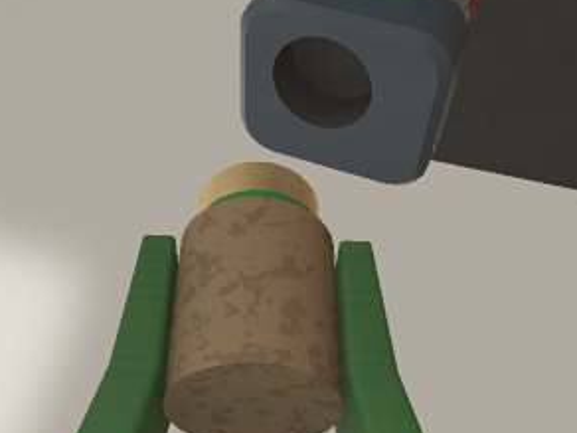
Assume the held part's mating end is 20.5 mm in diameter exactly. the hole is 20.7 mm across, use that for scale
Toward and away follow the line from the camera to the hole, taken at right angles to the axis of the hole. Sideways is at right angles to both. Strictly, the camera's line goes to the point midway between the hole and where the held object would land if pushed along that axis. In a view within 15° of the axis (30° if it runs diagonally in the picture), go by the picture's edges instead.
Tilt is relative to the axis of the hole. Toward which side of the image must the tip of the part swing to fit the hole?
Right
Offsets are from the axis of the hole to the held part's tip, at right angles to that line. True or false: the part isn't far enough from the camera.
False
